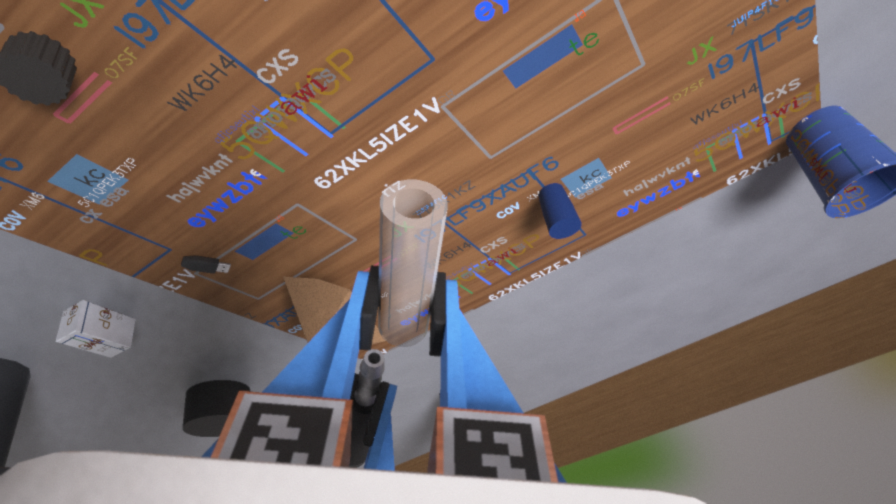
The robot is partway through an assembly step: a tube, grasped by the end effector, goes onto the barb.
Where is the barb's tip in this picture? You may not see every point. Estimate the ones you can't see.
(374, 358)
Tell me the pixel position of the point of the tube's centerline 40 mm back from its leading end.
(413, 209)
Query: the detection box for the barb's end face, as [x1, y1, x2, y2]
[364, 349, 384, 367]
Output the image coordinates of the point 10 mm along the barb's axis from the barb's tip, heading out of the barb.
(378, 339)
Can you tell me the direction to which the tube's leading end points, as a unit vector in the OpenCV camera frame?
[-0.11, 0.62, 0.78]
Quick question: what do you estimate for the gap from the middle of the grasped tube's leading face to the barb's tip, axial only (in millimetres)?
21.1 mm
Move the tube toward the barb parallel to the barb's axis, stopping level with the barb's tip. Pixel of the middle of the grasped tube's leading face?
(391, 365)
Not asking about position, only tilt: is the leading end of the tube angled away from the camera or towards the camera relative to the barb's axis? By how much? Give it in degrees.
away, 1.1°
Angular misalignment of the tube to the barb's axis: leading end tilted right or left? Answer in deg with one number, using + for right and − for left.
5.6
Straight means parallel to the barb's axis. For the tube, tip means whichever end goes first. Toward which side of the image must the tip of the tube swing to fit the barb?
Left
